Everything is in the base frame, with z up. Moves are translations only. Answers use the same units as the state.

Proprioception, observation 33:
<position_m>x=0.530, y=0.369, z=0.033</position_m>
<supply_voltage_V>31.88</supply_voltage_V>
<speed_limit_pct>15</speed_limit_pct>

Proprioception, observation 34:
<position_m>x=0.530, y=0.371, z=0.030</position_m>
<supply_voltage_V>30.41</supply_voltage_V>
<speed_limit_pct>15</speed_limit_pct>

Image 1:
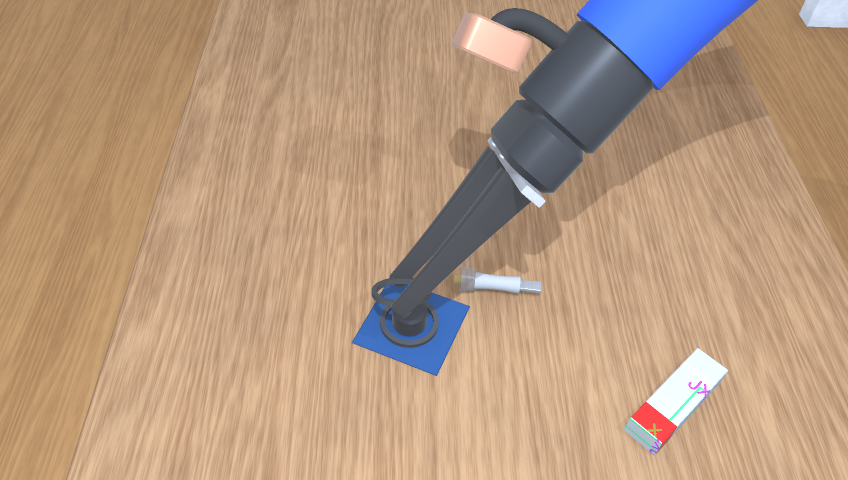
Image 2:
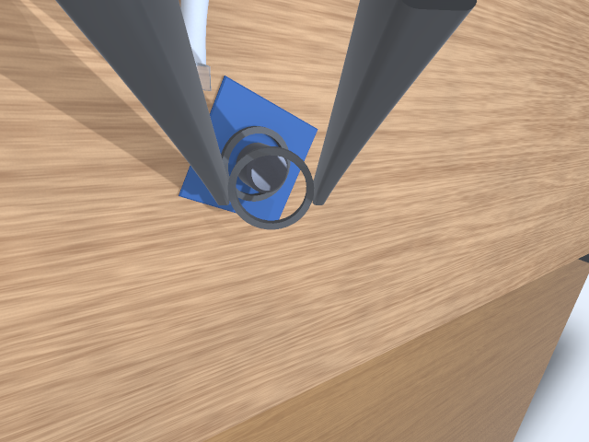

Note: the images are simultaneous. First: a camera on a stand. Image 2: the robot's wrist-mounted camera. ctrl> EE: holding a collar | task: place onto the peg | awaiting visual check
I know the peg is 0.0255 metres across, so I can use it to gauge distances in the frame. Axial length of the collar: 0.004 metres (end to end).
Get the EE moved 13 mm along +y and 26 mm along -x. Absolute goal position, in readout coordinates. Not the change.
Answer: x=0.504, y=0.384, z=0.030
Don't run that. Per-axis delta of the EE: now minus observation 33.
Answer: x=0.000, y=0.002, z=-0.003
